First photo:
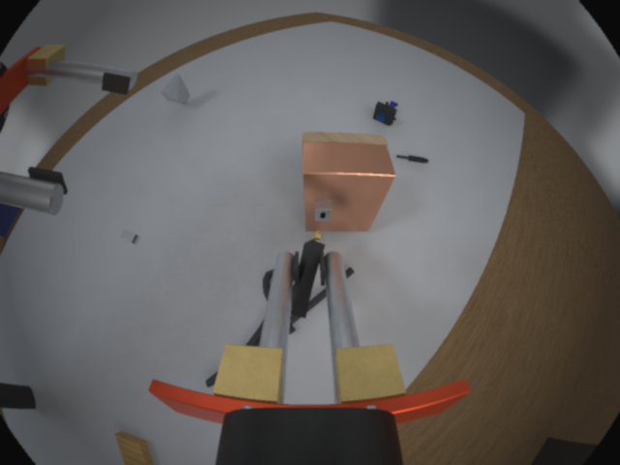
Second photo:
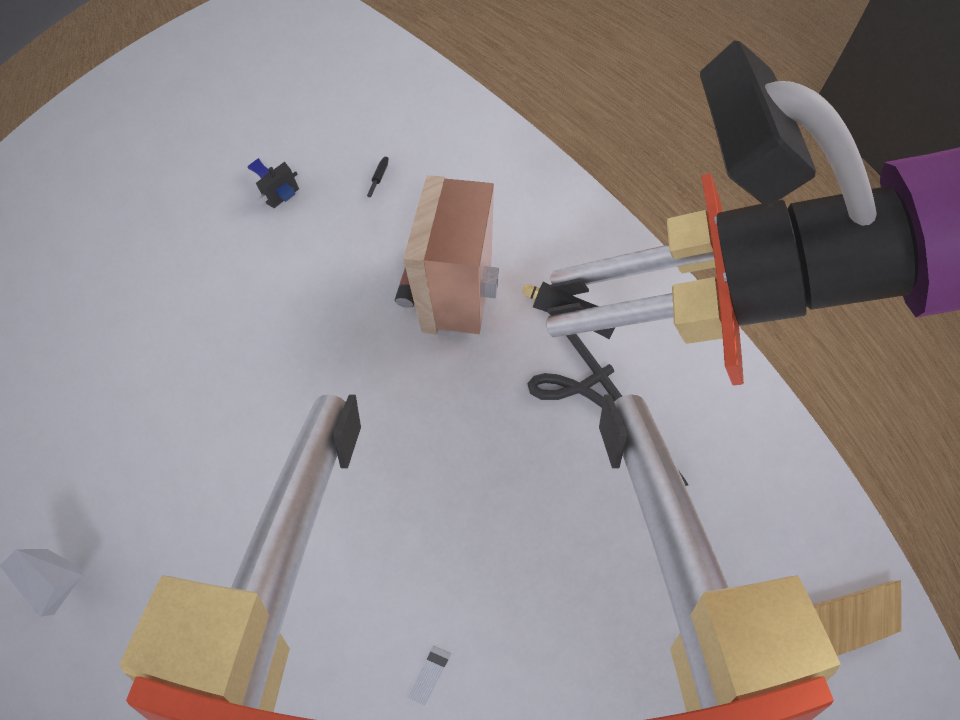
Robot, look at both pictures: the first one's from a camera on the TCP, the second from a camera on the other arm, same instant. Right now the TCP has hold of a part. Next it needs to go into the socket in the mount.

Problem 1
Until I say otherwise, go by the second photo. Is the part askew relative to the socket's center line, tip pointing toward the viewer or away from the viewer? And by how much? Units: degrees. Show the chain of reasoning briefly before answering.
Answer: If it were straight, the part would be seen about 91° from end-on
It's seen about 86° from end-on
Its back end leans 91 - 86 = 5° toward the viewer, so its tip points away from the viewer
Answer: Away, 5°
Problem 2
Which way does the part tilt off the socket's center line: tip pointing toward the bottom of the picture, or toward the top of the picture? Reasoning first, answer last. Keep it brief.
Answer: Tip at [522, 288]
20 mm back along its center line: [554, 301]
If it were straight, that would be at [556, 292]
The difference has a component of 8.6 px toward the bottom of the picture
At about 1.7 px/mm, that's 8.6 / 1.7 = 5.1 mm
Its back end leans asin(5.1 / 20) = 15° that way, so its tip points toward the top of the picture
Answer: Up
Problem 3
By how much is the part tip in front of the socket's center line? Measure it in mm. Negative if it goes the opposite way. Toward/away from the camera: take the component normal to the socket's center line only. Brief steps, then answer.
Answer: The second photo: tip at [522, 288], socket at [497, 283]
The first photo: tip at [317, 231], socket at [322, 215]
Let g be the gap along the axis, d the offset away from the second photo's camera, and s the offset downward in the second photo
s ≈ 1.0 mm
In the second photo it looks 15.1 mm out along the axis: 1.0 g + 0.04 d = 15.1
In the first photo it looks -3.7 mm across the axis (right is positive): 0.47 d - 0.88 s = -3.7
Solving: g = 15.3 mm, d = -6.0 mm
Answer: 6.0
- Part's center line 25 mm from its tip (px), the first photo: [308, 265]
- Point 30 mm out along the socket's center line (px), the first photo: [323, 253]
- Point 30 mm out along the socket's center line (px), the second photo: [547, 289]
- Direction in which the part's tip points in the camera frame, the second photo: [-0.92, -0.39, 0.10]
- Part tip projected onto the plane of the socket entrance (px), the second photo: [496, 284]
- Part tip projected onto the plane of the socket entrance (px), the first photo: [317, 212]
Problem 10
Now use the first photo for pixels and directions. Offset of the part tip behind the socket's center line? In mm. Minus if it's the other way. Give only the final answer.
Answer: -4.8
